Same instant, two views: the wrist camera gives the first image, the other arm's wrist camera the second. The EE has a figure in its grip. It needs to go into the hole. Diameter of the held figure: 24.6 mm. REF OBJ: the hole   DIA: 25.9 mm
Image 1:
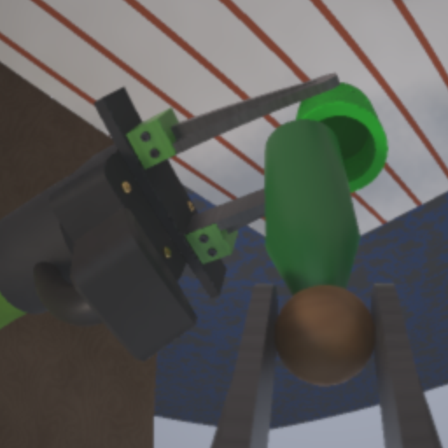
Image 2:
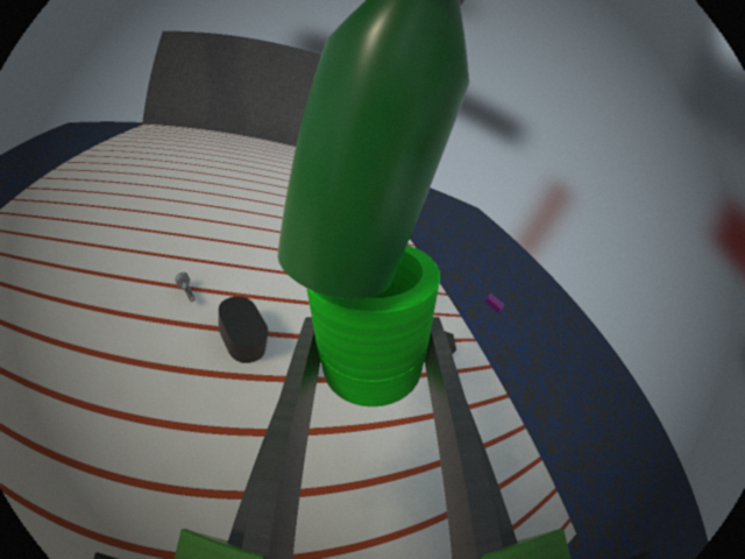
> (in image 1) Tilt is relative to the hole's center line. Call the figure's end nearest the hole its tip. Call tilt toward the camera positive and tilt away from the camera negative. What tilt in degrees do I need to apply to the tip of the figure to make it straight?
-16°
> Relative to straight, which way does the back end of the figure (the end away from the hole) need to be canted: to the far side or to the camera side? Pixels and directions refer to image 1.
Camera side
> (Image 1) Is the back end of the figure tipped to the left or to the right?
right
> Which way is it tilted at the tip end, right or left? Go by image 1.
left
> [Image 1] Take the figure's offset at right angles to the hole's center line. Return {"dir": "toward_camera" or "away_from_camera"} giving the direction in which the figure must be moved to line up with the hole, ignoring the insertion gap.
{"dir": "away_from_camera"}
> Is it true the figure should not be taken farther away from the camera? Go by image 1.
No
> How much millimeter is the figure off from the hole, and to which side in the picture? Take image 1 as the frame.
12.7 mm to the left
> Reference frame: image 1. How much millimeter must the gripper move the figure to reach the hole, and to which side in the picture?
12.7 mm to the right
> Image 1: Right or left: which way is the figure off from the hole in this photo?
It's off to the left.
